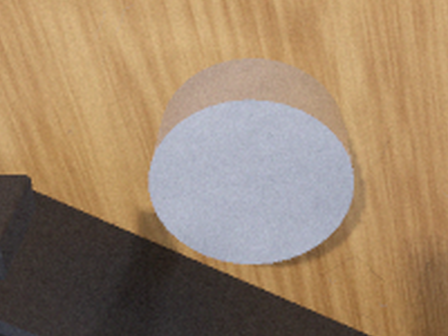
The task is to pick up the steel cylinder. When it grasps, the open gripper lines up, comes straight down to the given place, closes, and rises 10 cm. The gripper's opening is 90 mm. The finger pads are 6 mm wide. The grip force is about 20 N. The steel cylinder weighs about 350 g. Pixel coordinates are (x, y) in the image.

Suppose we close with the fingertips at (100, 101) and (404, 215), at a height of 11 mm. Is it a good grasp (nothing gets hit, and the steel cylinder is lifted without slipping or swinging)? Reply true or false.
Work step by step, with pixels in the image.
Way in: clear.
The fingers overlap it by 10 mm from their tips.
Width at the pads: 52 mm
Once gripped, the pads press on it head-on.
Weight: about 350 g
Center of mass: (252, 161), 2 mm horizontally from the middle of where it's gripped
The pads can hold that.
Answer: true
